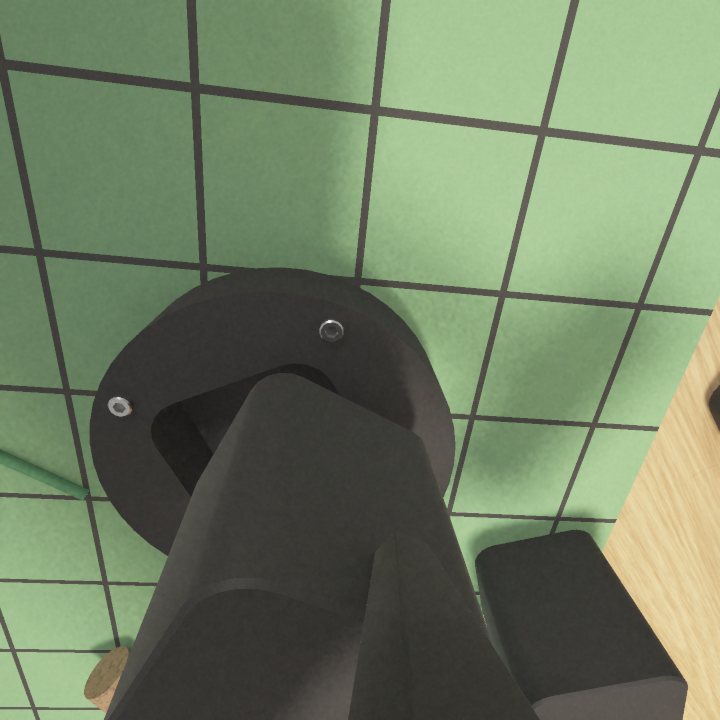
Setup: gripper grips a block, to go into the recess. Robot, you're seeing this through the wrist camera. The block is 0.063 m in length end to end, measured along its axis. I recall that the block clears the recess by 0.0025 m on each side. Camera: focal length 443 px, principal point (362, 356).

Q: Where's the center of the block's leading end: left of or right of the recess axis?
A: Right

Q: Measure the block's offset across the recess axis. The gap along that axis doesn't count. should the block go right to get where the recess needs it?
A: no

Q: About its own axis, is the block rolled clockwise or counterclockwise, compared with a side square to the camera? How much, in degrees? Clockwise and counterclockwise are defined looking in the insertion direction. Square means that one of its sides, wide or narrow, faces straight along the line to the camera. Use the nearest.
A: Clockwise, 27°

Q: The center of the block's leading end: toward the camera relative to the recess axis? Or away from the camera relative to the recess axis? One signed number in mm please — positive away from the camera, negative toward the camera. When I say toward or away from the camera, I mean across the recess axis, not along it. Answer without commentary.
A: -7

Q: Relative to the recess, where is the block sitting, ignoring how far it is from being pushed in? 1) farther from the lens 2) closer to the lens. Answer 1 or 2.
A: 2

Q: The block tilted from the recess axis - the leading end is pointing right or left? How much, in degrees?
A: Left, 1°

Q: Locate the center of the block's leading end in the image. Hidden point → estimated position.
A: (310, 474)

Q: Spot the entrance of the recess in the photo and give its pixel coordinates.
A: (268, 461)

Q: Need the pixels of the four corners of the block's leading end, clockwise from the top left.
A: (270, 363), (435, 444), (342, 561), (188, 503)

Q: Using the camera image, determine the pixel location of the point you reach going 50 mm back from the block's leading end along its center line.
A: (302, 644)

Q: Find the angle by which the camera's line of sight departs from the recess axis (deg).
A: 39°

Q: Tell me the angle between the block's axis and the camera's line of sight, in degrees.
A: 39°

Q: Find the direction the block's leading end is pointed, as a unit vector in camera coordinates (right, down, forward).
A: [-0.07, -0.42, 0.91]

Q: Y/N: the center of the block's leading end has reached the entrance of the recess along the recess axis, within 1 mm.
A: No

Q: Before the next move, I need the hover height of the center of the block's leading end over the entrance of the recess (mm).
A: 13 mm

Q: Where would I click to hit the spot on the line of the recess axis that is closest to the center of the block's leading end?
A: (262, 488)

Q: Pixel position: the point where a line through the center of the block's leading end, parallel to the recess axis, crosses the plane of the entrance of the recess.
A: (313, 448)

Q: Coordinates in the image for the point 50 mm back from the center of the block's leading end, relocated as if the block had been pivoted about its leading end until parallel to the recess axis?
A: (296, 646)
